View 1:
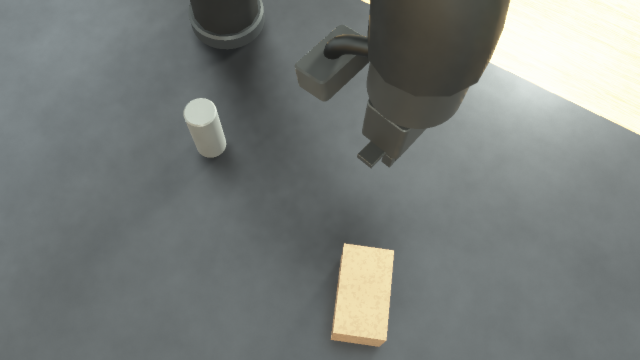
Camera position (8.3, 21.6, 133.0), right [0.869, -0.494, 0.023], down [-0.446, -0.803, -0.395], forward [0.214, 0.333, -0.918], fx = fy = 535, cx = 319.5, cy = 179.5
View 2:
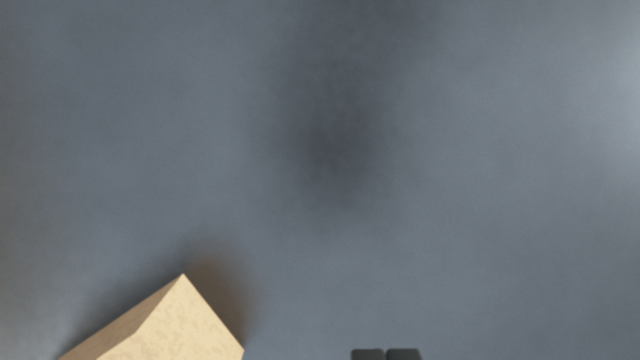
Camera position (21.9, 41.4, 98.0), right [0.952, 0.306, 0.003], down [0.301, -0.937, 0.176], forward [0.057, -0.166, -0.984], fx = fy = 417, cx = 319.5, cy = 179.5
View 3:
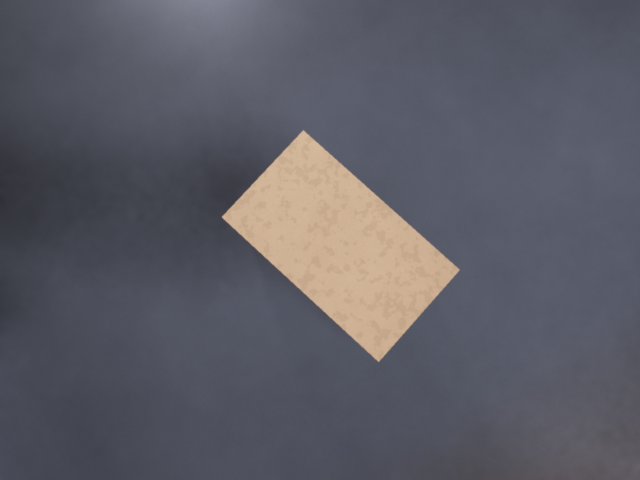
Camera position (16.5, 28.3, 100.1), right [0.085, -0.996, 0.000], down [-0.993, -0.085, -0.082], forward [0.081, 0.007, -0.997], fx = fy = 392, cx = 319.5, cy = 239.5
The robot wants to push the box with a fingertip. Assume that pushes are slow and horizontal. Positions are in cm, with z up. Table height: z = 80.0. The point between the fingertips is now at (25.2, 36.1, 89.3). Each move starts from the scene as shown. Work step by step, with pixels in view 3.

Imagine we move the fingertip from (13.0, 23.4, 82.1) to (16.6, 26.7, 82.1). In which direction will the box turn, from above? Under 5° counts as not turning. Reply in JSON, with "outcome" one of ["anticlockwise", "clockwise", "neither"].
Center of mass: (337, 247)
Path: (422, 360) to (355, 273)
The line of the push goes through the center of mass.
That leaves almost no lever to turn it.
Answer: {"outcome": "neither"}

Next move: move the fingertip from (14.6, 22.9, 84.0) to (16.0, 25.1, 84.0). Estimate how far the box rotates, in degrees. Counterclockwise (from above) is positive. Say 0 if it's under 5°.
Center of mass: (337, 247)
Path: (449, 331) to (397, 290)
The line of the push goes through the center of mass.
That leaves almost no lever to turn it.
Answer: 0
